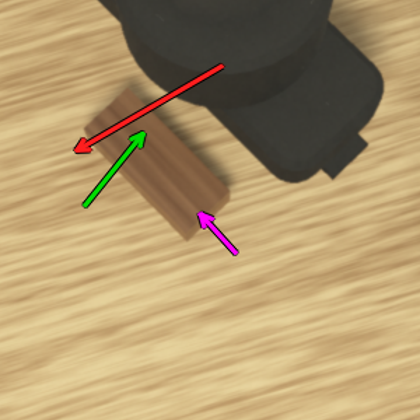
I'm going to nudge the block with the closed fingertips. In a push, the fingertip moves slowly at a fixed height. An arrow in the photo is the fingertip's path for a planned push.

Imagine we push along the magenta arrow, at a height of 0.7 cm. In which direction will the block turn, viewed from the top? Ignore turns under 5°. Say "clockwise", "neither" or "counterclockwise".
neither
